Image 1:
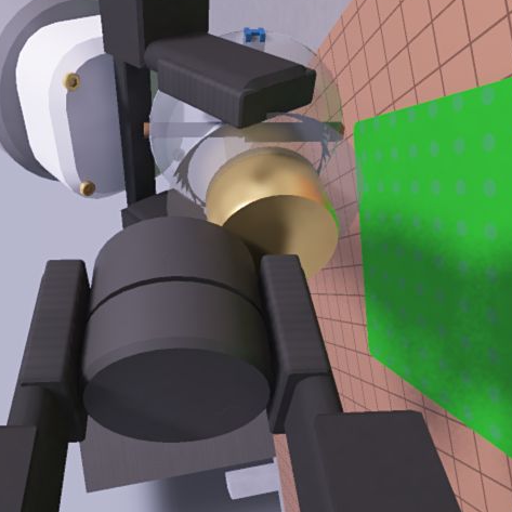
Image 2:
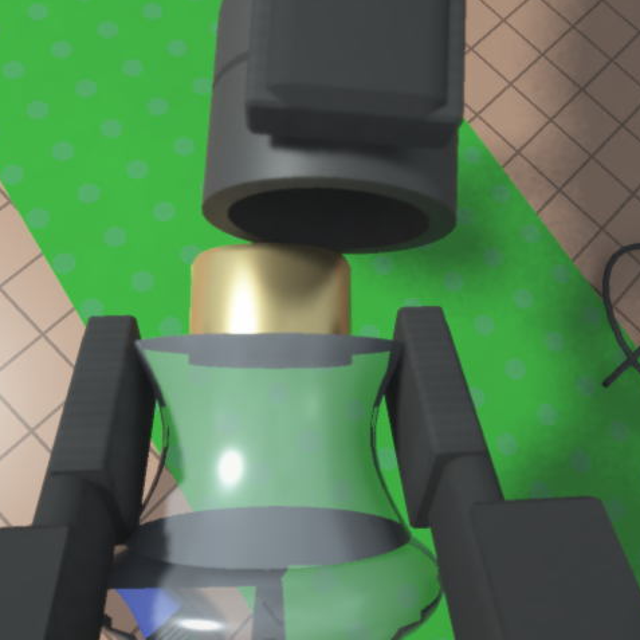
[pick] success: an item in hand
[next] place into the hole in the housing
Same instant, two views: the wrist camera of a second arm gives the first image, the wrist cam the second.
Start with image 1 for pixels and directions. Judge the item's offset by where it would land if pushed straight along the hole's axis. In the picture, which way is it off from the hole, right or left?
right
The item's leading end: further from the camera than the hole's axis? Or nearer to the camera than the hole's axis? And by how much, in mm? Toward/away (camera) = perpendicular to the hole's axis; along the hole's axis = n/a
nearer, 5 mm
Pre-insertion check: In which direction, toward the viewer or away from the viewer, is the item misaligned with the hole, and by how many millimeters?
Toward the viewer, 5 mm
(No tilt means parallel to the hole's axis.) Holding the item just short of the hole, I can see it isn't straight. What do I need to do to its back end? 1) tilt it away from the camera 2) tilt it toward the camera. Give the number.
2
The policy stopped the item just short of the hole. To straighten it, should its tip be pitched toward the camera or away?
Its tip should be pitched away from the camera.
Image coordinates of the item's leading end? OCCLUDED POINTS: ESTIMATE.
(275, 246)
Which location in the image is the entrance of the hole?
(174, 278)
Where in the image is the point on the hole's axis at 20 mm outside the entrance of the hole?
(173, 221)
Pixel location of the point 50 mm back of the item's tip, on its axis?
(246, 138)
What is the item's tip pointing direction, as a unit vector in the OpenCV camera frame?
[0.05, 0.67, -0.74]
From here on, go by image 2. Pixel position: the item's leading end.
(272, 262)
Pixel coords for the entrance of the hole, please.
(328, 223)
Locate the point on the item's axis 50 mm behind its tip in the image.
(269, 550)
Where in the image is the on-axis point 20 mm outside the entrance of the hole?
(320, 360)
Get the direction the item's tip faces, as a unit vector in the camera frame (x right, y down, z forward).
[0.00, -0.99, 0.15]
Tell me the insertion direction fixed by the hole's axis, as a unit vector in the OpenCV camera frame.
[0.06, -0.99, 0.15]
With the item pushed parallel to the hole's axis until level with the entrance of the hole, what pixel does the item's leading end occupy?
(272, 255)
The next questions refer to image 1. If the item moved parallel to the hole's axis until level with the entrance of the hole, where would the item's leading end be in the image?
(276, 250)
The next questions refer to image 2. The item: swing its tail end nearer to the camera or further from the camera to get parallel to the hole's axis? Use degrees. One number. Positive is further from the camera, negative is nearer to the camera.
0
